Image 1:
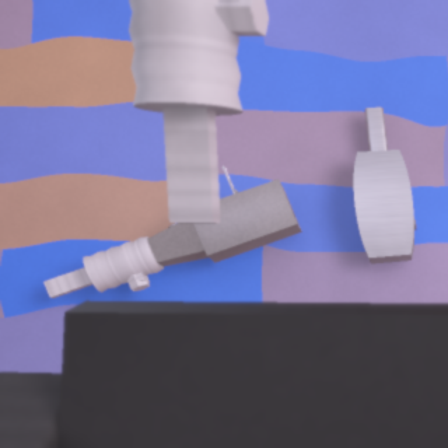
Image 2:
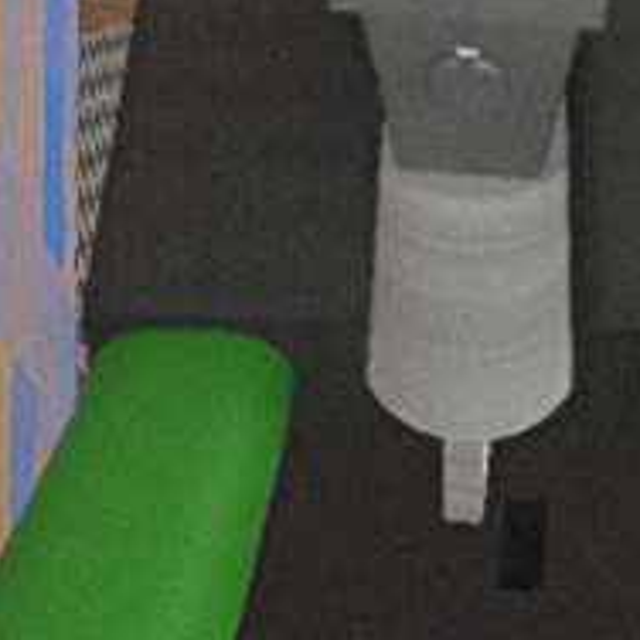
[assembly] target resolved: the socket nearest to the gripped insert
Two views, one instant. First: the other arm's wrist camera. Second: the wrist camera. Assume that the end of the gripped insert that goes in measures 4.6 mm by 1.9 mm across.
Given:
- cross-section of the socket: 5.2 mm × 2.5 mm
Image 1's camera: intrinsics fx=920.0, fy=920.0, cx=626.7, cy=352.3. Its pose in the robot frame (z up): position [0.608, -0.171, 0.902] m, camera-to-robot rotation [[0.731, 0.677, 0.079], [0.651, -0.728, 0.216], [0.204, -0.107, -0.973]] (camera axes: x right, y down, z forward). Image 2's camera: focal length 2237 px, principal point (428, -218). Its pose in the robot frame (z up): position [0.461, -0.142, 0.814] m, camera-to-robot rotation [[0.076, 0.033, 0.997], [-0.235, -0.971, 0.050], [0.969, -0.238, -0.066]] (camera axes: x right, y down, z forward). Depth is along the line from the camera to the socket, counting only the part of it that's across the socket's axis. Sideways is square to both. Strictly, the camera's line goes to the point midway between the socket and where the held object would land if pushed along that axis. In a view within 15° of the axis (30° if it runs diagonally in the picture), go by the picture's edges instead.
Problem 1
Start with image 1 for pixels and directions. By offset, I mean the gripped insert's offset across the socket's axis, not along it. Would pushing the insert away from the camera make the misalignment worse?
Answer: Yes
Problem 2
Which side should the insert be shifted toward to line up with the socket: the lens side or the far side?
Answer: the lens side
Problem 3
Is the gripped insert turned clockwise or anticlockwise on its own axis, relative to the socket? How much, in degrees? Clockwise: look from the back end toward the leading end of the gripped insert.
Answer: 1 deg clockwise
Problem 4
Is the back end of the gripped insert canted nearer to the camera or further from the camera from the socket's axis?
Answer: nearer
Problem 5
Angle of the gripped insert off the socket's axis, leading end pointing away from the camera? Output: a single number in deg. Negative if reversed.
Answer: 10
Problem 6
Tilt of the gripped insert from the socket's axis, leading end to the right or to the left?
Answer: right
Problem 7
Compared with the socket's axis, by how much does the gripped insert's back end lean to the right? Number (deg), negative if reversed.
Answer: -5
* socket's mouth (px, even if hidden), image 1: (206, 308)
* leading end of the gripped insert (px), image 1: (195, 222)
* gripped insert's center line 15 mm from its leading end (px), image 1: (187, 76)
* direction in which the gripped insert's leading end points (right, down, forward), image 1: [0.00, 0.99, 0.12]
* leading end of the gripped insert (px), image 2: (466, 481)
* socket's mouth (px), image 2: (521, 544)
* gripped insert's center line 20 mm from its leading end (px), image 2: (472, 231)
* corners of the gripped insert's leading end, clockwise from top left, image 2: (452, 440), (488, 443), (481, 524), (443, 521)
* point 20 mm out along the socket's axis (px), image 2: (456, 315)
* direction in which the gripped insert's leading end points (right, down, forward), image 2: [0.00, 0.75, 0.66]
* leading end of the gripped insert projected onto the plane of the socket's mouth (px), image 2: (496, 580)
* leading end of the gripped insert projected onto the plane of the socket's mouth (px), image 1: (192, 310)
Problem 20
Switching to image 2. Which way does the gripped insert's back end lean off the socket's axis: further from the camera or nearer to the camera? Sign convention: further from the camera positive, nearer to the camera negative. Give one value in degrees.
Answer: -4
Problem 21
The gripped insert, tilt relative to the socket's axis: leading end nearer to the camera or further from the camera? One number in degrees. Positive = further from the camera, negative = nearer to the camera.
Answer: 4
